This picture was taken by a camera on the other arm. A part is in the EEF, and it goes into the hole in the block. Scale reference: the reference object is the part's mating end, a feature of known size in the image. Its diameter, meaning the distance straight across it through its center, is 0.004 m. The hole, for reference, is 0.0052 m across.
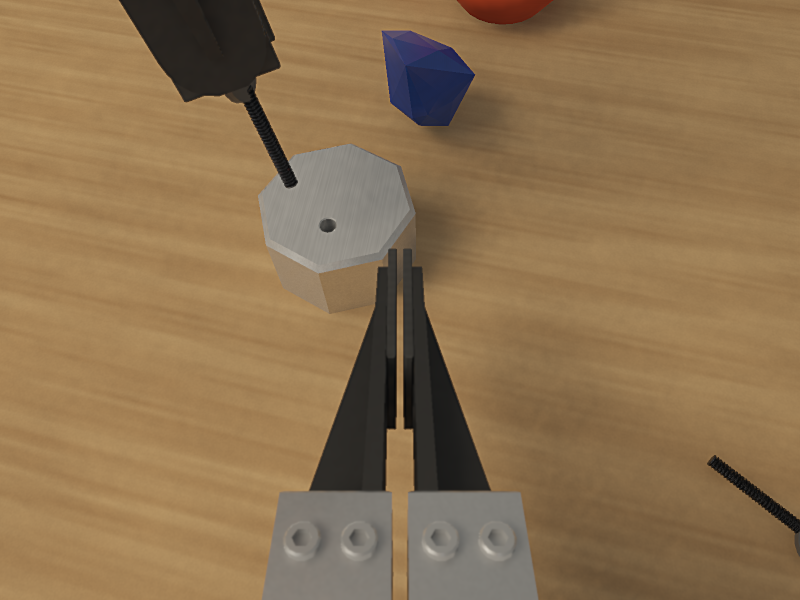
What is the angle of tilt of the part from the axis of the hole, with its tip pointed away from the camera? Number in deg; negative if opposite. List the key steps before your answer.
Tip at (291, 184)
30 mm back along its center line: (244, 89)
If it were straight, that would be at (268, 102)
The difference has a component of 23.3 px away from the camera
At about 3.0 px/mm, that's 23.3 / 3.0 = 7.8 mm
Its rear end leans asin(7.8 / 30) = 15° that way, so its tip points toward the camera
Answer: -15
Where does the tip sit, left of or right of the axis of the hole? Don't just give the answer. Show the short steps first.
Tip at (291, 184), hole at (328, 224)
Gap along the axis ≈ 22.6 mm
Pushed straight in, it lands at (304, 230)
Its miss has a component of 23.8 px left
Scale that way ≈ 3.23 px/mm
Offset = 23.8 / 3.23 = 7.4 mm
Answer: left
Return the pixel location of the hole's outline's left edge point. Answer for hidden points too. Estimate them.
(319, 226)
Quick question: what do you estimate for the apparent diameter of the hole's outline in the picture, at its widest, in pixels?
17
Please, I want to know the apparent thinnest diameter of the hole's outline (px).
14
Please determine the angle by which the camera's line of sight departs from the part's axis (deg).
56
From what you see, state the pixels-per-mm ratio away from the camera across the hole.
2.6
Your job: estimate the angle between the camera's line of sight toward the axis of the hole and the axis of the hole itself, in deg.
36
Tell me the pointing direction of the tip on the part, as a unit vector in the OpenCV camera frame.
[0.25, 0.63, 0.74]
